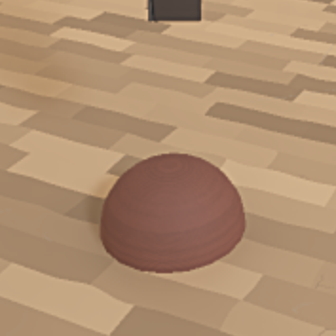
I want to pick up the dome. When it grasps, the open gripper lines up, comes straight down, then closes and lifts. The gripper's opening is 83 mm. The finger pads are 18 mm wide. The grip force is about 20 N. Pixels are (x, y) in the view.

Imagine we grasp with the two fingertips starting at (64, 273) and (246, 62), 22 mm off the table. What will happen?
The fingers miss it, and close on air.
